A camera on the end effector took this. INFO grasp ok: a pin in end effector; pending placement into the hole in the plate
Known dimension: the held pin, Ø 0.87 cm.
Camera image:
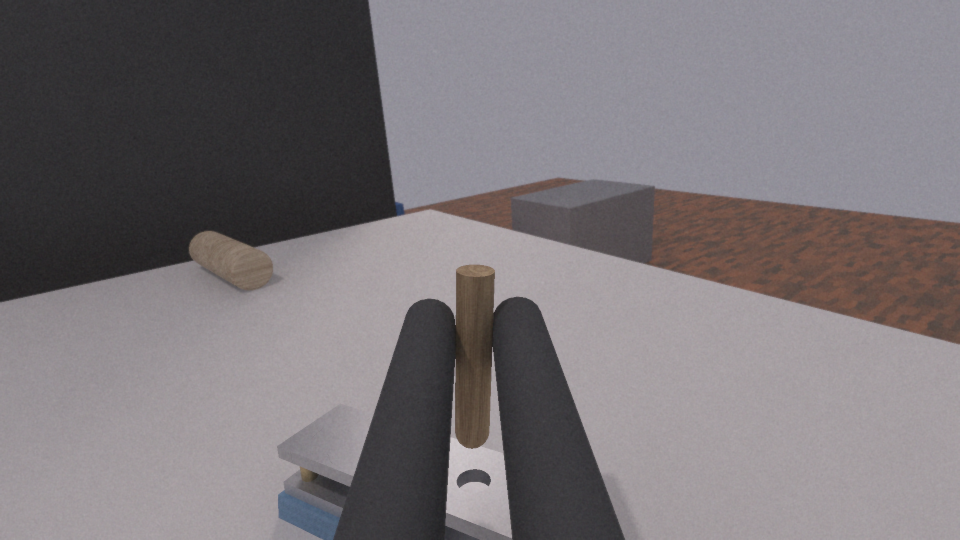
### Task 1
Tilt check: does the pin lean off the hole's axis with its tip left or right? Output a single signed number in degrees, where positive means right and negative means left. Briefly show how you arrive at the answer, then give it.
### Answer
Tip at (471, 444)
30 mm back along its center line: (474, 338)
If it were straight, that would be at (466, 335)
The difference has a component of 7.3 px right
At about 4.22 px/mm, that's 7.3 / 4.22 = 1.7 mm
Its rear end leans asin(1.7 / 30) = 3° that way, so its tip points left
Answer: -3

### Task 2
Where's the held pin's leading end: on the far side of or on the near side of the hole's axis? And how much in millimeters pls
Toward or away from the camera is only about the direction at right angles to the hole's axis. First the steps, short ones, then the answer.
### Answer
Tip at (471, 444), hole at (473, 480)
Gap along the axis ≈ 10.9 mm
Pushed straight in, it lands at (473, 480)
Its miss has a component of 0.1 px to the near side
Scale that way ≈ 2.62 px/mm
Offset = 0.1 / 2.62 = 0.0 mm
Answer: 0.0 mm

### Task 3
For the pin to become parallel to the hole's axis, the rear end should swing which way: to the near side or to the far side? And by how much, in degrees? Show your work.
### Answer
If it were straight, the pin would be seen about 55° from end-on
It's seen about 52° from end-on
Its rear end leans 55 - 52 = 3° to the near side, so its tip points to the far side
Answer: far side, 3°

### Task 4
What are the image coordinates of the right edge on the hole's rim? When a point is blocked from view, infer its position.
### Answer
(490, 479)

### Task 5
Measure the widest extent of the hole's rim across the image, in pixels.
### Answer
34 px

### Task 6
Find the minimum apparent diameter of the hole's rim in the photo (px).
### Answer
23 px

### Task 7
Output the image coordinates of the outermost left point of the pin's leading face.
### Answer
(464, 444)

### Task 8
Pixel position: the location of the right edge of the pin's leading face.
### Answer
(479, 444)

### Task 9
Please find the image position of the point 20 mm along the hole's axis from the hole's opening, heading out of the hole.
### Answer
(470, 412)

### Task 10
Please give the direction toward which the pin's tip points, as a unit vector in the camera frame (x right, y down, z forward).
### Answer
[-0.02, 0.95, 0.32]

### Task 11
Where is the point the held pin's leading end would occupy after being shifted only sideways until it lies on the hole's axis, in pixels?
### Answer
(471, 444)

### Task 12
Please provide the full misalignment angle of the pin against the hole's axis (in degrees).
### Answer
4°
